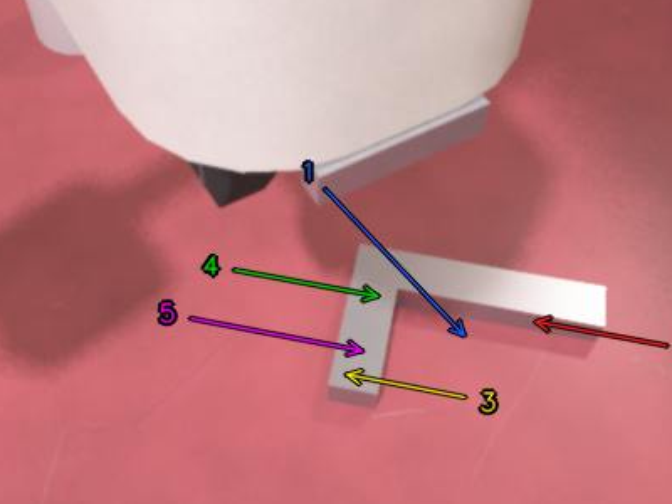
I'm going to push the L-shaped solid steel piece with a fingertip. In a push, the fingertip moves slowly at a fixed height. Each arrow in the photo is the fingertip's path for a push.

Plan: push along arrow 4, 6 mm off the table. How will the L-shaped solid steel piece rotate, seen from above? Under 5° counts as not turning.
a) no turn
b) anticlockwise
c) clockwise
a
